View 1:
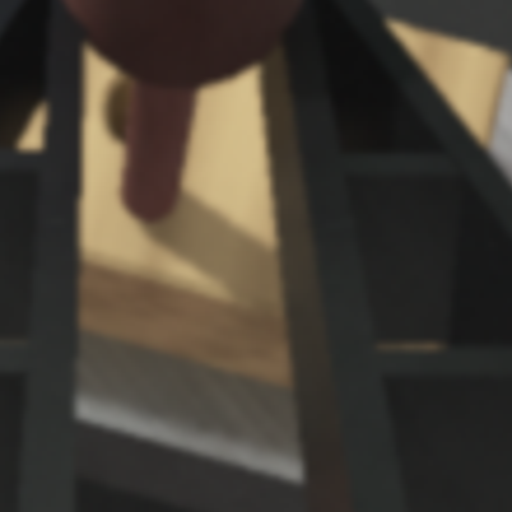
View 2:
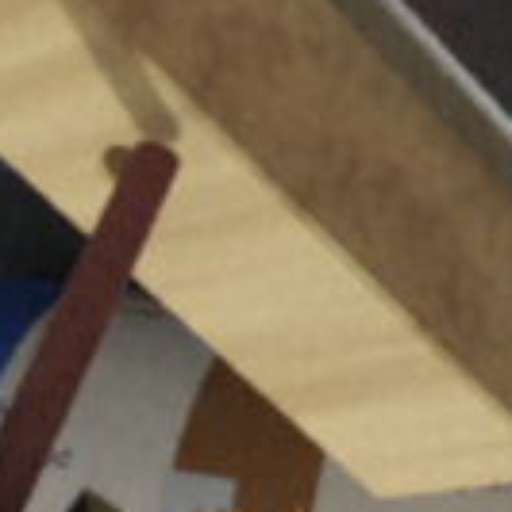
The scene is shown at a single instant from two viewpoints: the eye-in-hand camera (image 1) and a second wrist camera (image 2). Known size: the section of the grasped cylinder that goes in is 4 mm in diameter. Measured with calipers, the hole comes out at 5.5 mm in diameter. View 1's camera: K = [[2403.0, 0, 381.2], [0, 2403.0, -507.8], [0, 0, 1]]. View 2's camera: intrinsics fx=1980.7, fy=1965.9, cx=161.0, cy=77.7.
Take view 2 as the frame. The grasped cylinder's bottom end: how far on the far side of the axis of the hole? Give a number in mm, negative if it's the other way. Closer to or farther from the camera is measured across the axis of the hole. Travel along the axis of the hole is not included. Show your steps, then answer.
View 2: leading end at [156, 157], hole at [130, 170]
View 1: leading end at [149, 192], hole at [145, 109]
Let g be the gap along the axis, d the offset away from view 2's camera, and s the offset to the right in view 2
s ≈ 1.4 mm
In view 2 it looks -1.8 mm out along the axis: 0.84 g + 0.55 d = -1.8
In view 1 it looks -5.3 mm out along the axis: 0.31 g + 0.88 d - 0.35 s = -5.3
Solving: g = 1.9 mm, d = -6.1 mm
=> -6.1
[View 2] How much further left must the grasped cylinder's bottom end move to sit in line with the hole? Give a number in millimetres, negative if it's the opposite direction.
1.4
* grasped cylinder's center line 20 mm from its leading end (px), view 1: [164, 93]
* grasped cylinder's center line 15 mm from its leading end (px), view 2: [84, 312]
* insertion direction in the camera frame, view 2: [0.34, -0.73, 0.59]
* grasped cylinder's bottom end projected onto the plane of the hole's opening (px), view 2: [164, 138]
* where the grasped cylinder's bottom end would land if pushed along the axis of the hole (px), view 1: [148, 200]
